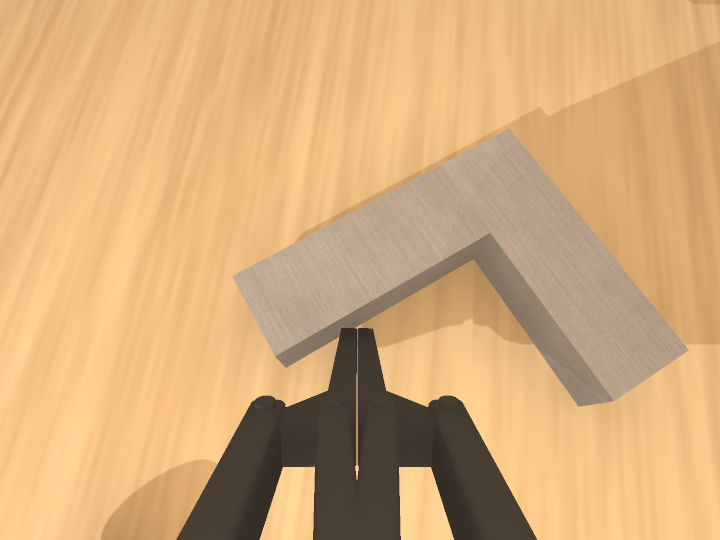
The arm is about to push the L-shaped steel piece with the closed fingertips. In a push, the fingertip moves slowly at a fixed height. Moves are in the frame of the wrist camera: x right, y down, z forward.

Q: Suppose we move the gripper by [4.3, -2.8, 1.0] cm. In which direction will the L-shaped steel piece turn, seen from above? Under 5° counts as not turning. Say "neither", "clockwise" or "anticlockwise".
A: neither
